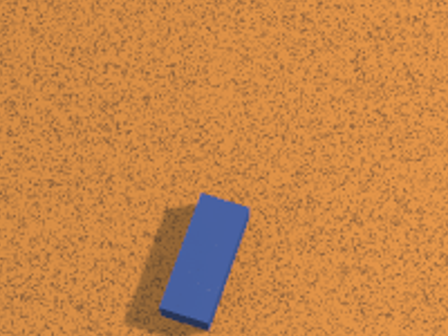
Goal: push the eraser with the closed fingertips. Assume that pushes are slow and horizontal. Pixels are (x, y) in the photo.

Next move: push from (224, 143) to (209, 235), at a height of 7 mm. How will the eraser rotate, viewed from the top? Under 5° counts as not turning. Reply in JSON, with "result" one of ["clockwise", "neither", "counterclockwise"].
{"result": "neither"}
